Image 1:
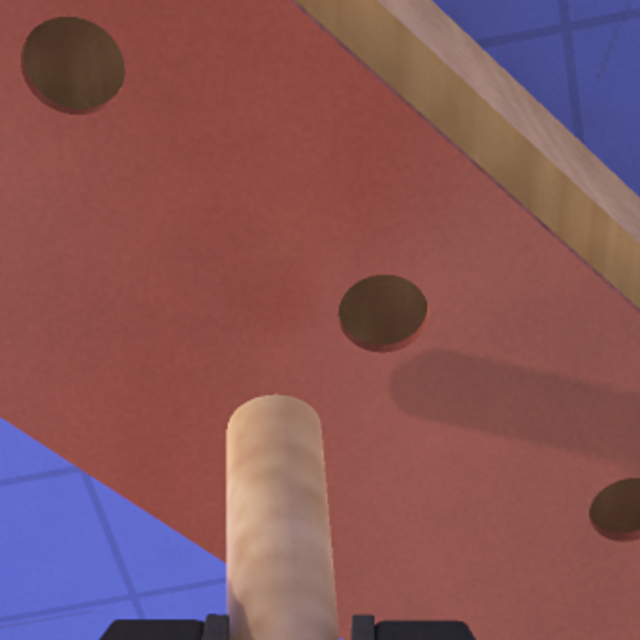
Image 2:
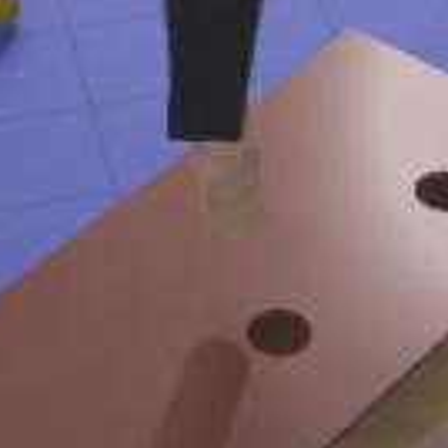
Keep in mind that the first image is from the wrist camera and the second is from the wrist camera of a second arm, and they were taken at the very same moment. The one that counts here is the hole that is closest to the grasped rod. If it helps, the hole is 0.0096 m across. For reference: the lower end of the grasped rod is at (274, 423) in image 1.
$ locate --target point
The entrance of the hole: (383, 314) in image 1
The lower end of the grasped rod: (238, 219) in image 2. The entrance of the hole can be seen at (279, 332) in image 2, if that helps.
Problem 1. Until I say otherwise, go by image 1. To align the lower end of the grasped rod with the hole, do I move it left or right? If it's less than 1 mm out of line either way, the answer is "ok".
right
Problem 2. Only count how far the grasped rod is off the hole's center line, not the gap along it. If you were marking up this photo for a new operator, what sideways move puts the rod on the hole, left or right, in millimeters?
Right, 11.3 mm
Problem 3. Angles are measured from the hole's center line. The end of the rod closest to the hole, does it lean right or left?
It leans left.
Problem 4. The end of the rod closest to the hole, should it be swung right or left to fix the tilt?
It should be swung right.
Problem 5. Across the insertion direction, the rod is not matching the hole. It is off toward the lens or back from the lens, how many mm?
Back from the lens, 5.3 mm.
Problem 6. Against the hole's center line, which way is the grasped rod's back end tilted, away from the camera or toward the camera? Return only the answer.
away
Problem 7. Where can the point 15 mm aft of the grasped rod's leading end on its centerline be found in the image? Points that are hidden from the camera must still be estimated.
(279, 538)
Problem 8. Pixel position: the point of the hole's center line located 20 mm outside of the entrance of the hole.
(393, 425)
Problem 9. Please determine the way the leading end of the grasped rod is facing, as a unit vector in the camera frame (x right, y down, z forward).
[-0.11, -0.60, 0.79]
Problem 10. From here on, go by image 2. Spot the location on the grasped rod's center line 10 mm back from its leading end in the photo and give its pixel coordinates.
(228, 169)
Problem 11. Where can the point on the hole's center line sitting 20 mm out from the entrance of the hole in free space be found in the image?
(278, 228)
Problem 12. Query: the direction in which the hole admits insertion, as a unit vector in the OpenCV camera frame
[0.05, 0.79, 0.61]
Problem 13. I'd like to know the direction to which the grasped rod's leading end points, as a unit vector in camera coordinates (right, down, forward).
[0.17, 0.75, 0.64]
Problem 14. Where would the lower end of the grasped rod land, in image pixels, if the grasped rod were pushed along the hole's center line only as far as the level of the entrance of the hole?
(239, 278)
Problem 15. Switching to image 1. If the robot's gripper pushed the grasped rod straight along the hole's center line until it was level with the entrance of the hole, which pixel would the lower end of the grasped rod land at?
(277, 358)
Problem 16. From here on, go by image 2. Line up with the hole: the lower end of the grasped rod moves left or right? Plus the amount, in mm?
5.7 mm right
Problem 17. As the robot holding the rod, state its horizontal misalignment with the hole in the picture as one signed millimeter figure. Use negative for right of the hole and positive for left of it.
+5.7 mm
